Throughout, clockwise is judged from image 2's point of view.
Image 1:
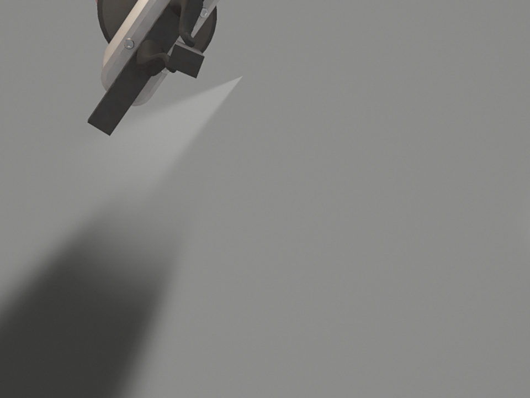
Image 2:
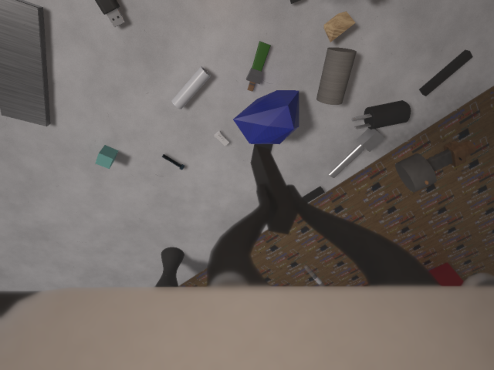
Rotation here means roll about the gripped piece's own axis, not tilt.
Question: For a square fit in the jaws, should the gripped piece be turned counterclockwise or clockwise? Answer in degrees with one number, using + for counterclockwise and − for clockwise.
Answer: +14
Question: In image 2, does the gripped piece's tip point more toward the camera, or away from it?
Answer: Away
